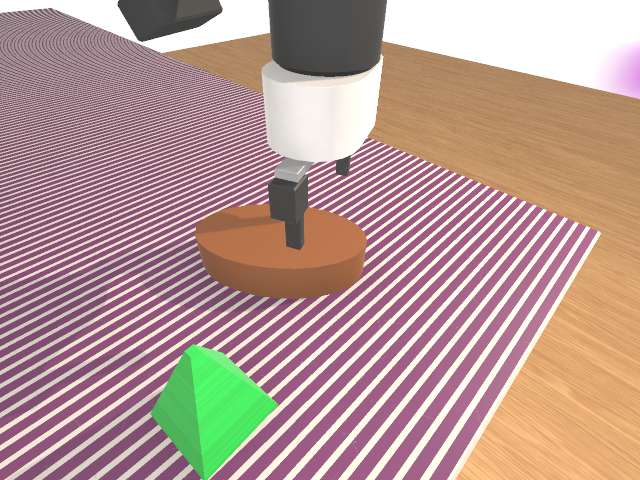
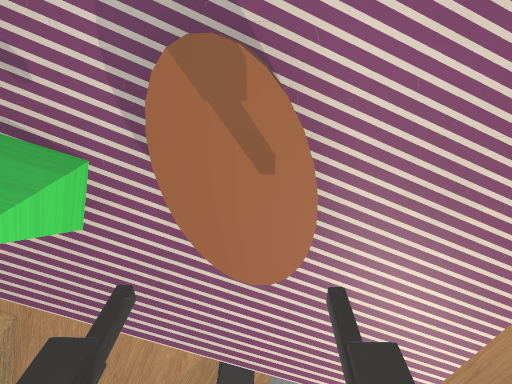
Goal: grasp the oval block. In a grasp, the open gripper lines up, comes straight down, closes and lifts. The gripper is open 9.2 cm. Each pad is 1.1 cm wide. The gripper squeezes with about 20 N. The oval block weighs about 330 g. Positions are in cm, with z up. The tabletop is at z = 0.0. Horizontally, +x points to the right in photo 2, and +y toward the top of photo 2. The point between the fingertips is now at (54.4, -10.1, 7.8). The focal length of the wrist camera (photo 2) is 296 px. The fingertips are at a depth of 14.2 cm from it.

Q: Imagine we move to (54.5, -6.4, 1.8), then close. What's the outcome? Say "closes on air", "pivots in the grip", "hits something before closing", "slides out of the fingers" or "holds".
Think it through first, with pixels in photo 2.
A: Open fingertips: (164, 172) and (316, 173)
Their height above the table: 1.8 cm
Way in: clear.
The fingers overlap it by 1.9 cm from their tips.
Width at the pads: 8.8 cm
Once gripped, the pads press on it about 10° from head-on.
Weight: about 330 g
Center of mass: (239, 171), 0.1 cm horizontally from the middle of where it's gripped
The pads can hold that.
Answer: holds
